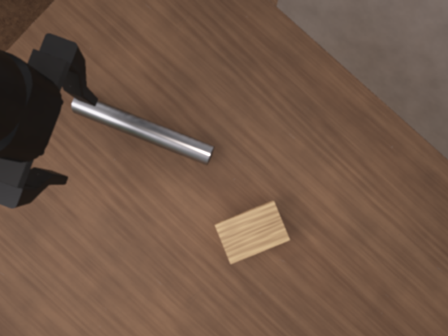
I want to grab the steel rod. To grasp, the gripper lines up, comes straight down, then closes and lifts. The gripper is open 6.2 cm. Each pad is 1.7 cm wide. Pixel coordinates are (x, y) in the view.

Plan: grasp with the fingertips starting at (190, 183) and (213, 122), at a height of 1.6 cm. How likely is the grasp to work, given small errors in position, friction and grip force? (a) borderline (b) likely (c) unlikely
c
